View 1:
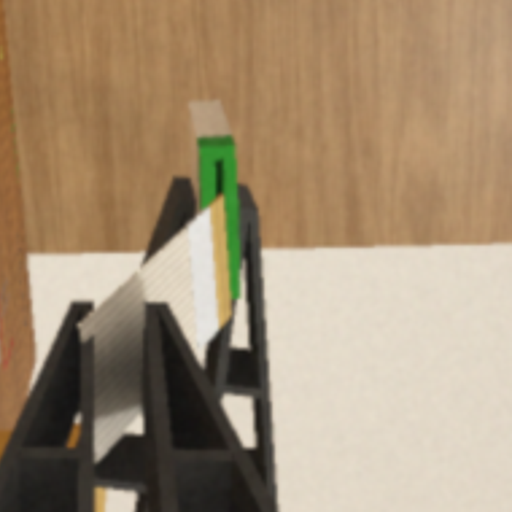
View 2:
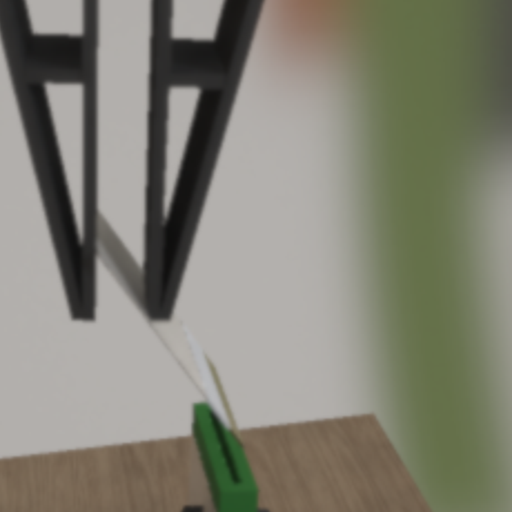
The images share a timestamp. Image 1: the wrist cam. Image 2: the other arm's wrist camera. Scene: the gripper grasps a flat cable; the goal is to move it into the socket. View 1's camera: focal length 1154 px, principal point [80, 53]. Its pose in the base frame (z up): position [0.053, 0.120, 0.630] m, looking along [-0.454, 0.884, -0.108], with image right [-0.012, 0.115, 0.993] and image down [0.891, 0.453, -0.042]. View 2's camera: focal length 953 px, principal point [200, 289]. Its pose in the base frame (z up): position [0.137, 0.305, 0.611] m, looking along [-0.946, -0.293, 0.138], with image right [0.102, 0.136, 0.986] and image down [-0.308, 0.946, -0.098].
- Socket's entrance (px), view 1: [220, 224]
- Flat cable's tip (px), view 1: [226, 256]
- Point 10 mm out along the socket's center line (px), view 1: [227, 252]
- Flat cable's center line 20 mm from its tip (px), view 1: [154, 328]
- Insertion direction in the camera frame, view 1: [0.02, -0.24, 0.97]
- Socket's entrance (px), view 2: [223, 443]
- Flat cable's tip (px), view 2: [228, 405]
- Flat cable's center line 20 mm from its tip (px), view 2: [155, 308]
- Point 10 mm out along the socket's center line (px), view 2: [227, 383]
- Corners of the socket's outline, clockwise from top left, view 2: [208, 408], [214, 408], [240, 482], [233, 482]
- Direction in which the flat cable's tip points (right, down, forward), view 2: [0.49, 0.70, 0.51]
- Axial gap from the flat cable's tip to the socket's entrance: 7.4 mm
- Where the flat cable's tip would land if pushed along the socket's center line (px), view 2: [225, 449]
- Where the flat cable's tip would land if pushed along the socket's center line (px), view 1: [220, 235]
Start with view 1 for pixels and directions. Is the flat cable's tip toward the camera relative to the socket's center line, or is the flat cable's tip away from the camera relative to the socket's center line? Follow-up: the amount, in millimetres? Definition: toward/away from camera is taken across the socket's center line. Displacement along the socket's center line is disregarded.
1.7 mm away
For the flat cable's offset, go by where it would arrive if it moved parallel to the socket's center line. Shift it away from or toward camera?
Toward
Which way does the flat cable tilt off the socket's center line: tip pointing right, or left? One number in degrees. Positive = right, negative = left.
34
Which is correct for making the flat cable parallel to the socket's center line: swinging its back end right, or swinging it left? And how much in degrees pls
34° right
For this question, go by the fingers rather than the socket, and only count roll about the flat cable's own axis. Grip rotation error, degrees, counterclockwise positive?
+8°
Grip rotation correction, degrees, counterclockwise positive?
-8°
